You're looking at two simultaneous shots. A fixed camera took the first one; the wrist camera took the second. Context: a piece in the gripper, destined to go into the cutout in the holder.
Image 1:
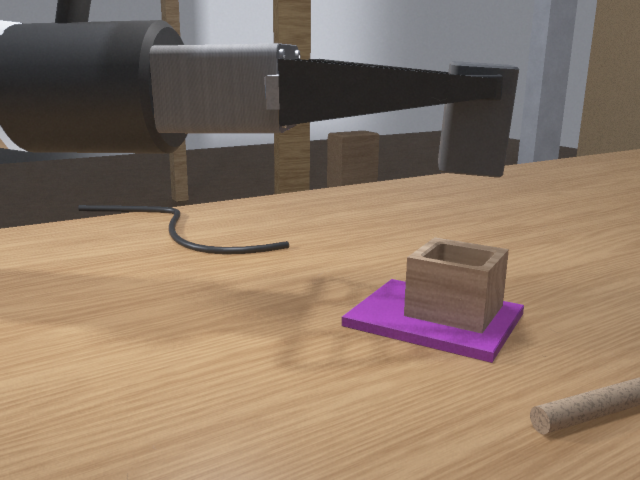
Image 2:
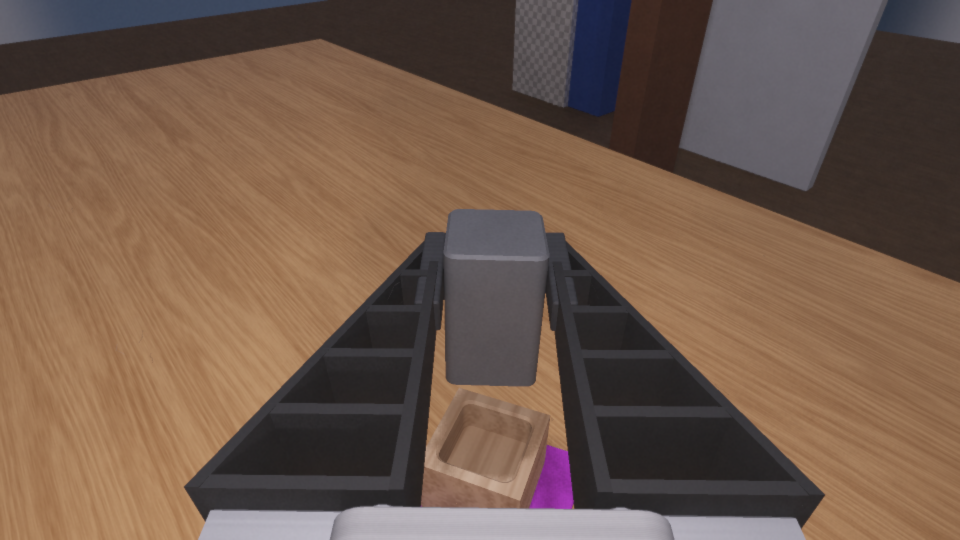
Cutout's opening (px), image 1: (459, 253)
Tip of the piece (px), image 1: (468, 169)
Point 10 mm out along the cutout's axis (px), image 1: (460, 232)
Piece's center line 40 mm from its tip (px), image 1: (481, 76)
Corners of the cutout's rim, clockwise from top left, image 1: (420, 256), (440, 241), (496, 250), (480, 266)
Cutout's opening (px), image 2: (486, 438)
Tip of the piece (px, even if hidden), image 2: (490, 356)
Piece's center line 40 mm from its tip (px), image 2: (495, 247)
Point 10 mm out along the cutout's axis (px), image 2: (486, 420)
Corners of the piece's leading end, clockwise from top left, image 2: (452, 330), (528, 332), (533, 386), (447, 384)
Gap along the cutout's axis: 39.3 mm
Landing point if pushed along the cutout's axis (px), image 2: (488, 435)
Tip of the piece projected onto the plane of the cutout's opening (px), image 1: (461, 253)
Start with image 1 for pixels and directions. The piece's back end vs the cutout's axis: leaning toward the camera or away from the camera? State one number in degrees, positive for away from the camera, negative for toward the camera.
-1
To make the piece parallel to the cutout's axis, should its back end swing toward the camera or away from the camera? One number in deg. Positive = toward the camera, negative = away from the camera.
-1
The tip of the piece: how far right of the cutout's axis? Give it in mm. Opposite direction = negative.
+1.3
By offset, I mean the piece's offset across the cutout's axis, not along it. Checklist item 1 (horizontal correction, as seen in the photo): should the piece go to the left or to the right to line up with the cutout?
Left
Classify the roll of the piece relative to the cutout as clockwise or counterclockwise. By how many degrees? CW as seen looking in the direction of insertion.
Counterclockwise, 20°
